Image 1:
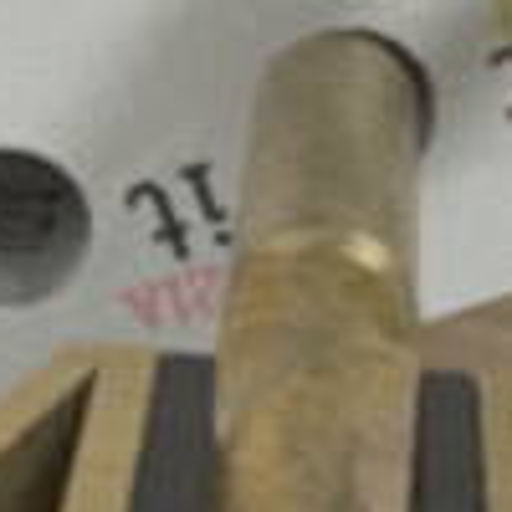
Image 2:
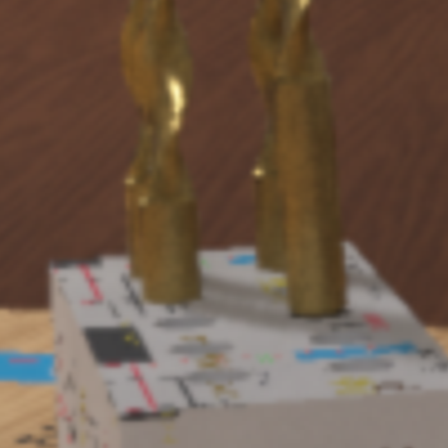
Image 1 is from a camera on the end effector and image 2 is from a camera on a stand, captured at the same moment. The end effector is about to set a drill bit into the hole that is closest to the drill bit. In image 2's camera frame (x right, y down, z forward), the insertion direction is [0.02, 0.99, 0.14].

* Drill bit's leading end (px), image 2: (318, 312)
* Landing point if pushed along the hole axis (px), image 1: (334, 108)
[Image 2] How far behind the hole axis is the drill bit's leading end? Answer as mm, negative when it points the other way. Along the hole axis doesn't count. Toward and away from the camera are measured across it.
-0.9
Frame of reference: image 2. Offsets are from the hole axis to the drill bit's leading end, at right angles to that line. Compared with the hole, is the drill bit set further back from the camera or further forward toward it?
Further forward
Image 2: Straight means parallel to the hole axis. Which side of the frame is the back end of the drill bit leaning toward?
Left
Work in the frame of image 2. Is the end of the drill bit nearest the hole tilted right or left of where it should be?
right
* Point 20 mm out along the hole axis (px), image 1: (357, 230)
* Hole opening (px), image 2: (320, 313)
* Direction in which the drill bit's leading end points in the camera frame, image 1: [0.00, -0.36, 0.93]
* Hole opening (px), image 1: (351, 110)
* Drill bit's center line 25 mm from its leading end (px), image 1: (325, 245)
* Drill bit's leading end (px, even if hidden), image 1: (335, 110)
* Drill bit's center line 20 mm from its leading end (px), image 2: (308, 184)
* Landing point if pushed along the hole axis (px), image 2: (318, 314)
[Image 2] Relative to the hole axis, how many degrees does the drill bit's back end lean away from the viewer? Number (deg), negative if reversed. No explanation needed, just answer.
-1
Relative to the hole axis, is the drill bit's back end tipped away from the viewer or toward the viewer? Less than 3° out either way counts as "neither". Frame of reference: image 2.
neither
